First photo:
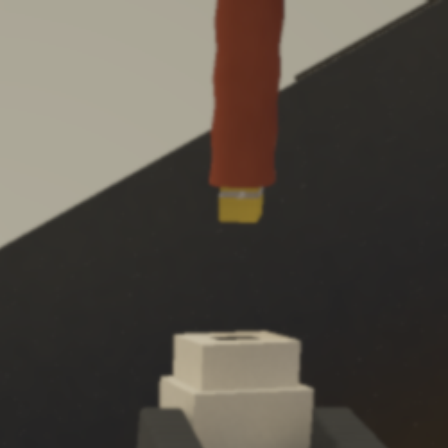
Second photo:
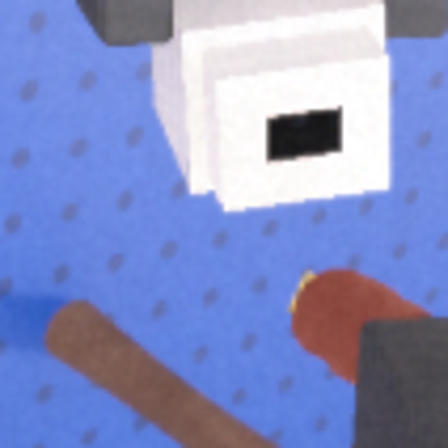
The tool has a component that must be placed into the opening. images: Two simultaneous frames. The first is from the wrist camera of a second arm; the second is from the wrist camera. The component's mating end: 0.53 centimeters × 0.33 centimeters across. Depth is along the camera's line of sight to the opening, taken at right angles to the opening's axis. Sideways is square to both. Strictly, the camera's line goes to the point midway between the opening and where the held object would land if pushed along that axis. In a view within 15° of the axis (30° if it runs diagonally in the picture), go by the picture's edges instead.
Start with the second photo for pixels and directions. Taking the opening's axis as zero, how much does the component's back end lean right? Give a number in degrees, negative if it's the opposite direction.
11.3
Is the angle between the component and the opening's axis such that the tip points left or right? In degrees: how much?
left, 11.3 degrees
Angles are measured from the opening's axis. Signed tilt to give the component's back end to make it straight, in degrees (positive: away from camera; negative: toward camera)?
+12.8°
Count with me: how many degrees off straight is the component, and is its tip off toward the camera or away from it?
12.8 degrees, away from the camera.
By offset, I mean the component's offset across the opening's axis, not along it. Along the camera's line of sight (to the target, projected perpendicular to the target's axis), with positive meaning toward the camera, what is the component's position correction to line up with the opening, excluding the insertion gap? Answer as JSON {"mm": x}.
{"mm": 4.5}
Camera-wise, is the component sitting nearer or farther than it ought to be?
farther
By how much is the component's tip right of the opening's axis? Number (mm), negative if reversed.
-4.4
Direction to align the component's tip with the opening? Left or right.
right
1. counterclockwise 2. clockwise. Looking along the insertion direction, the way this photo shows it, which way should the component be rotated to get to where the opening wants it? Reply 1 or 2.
1
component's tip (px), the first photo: (240, 218)
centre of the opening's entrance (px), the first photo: (235, 338)
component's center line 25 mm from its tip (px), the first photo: (248, 33)
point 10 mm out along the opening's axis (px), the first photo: (237, 266)
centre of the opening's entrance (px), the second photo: (304, 135)
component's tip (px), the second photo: (325, 303)
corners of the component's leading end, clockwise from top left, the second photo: (304, 270), (365, 296), (346, 335), (285, 310)
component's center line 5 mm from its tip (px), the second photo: (347, 318)
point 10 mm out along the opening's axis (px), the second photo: (334, 191)
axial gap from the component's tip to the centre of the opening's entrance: 16.6 mm
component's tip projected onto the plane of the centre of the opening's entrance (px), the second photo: (277, 203)
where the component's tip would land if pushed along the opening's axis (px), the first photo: (236, 332)
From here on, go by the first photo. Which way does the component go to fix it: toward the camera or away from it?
Toward the camera, 6.3 mm.
